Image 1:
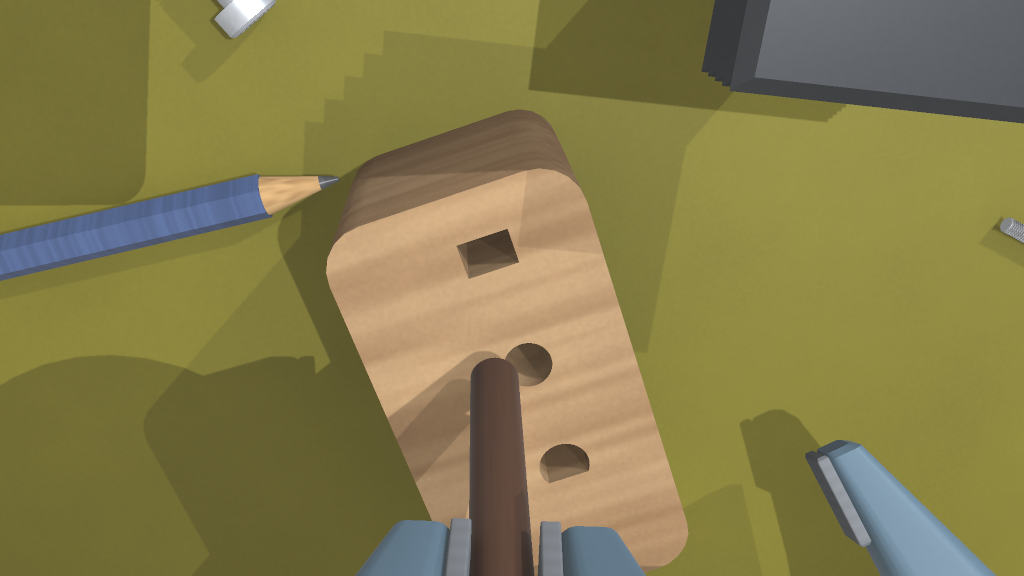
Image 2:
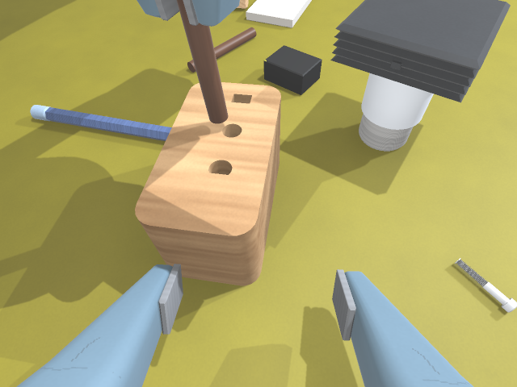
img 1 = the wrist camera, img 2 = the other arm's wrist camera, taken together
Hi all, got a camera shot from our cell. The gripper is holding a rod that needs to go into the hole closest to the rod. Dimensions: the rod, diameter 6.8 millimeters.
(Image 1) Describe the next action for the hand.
Tilt the rod's rear end 3° toward the camera, pivoting on its tip. Shift the rod 5.1 mm right and 0.8 mm away from the camera. Then push it straight in.
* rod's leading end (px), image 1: [494, 378]
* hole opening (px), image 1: [528, 365]
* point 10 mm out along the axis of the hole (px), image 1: [533, 397]
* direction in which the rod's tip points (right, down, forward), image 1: [-0.03, -0.42, 0.91]
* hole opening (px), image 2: [232, 130]
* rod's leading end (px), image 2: [218, 117]
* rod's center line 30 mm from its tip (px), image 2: [199, 37]
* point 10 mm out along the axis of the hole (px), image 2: [229, 108]
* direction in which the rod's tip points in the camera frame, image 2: [0.08, 0.57, 0.82]
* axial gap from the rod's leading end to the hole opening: 4.3 mm
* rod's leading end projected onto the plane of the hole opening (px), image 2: [220, 126]
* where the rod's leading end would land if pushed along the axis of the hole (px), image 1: [493, 365]
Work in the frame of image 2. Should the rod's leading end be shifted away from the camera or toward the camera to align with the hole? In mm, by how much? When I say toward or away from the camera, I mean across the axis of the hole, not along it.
toward, 3.2 mm
